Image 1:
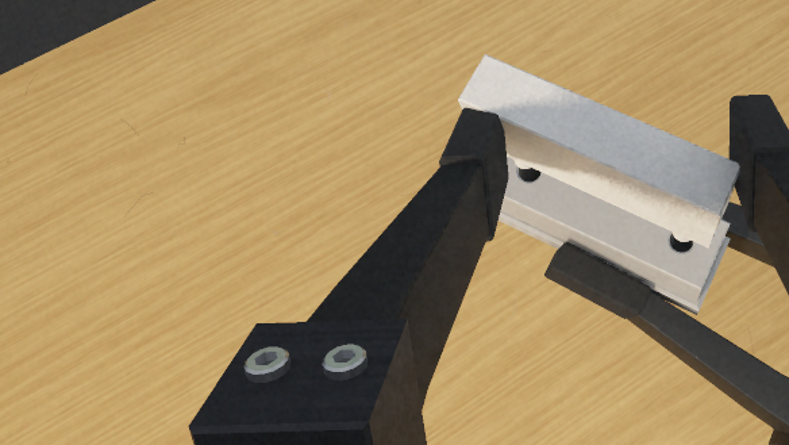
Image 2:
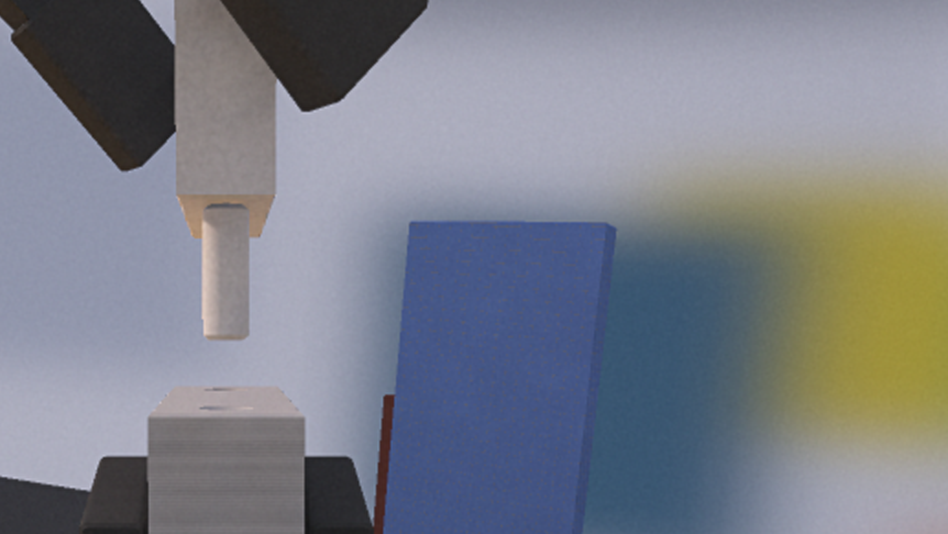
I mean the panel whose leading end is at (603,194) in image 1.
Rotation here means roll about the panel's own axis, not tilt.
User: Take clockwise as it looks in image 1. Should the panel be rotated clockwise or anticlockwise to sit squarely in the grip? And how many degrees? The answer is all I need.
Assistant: anticlockwise, 27.5°
